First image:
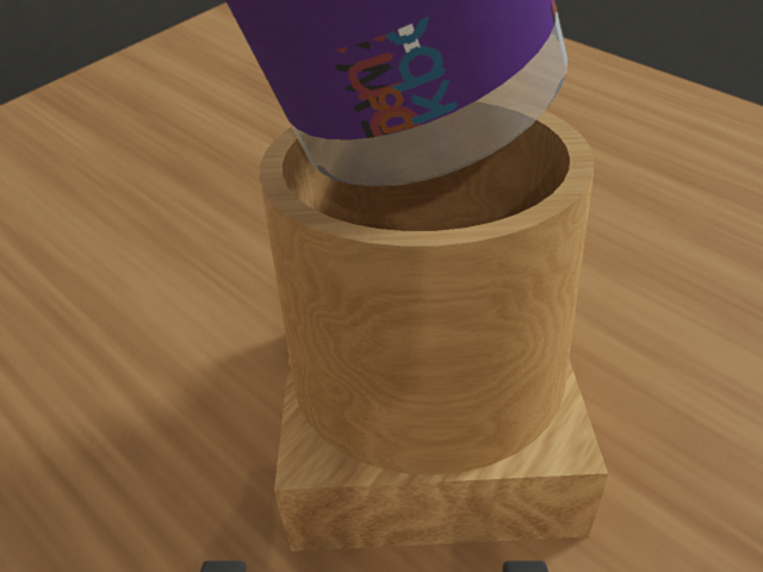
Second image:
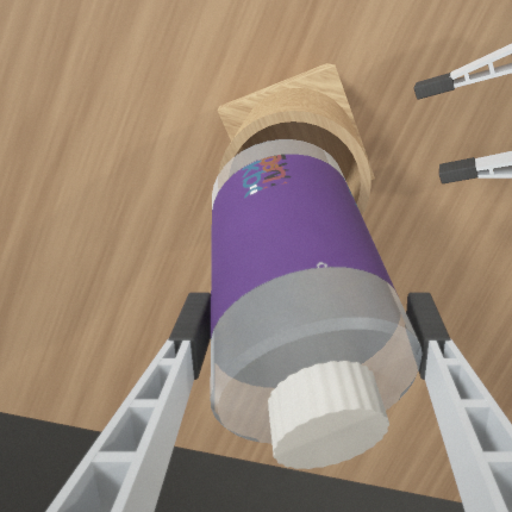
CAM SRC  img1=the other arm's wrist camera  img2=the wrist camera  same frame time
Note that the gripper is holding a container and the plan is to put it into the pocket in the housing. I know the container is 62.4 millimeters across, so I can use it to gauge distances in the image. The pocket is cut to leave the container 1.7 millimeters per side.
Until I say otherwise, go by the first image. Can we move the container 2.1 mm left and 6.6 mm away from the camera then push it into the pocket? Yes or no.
No. That move goes the wrong way. Swing the container's tail end 18° right and 7° away from the camera, pivoting on its leading end. Move the container 2.1 mm left and 6.6 mm towards the camera. Then push it straight in.
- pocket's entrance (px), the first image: [424, 154]
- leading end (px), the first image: [432, 104]
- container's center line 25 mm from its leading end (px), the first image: [395, 4]
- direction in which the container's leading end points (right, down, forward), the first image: [0.36, 0.69, 0.63]
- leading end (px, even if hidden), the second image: [279, 193]
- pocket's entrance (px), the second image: [294, 185]
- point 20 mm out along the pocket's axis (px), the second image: [293, 203]
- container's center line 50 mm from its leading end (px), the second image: [297, 277]
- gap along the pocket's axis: 9.6 mm
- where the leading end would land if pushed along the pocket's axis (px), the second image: [280, 185]
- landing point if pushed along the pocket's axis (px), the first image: [432, 142]
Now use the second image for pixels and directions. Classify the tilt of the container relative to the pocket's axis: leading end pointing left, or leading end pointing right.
left
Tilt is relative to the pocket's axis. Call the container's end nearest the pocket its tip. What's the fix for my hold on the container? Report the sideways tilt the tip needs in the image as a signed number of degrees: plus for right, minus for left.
13°
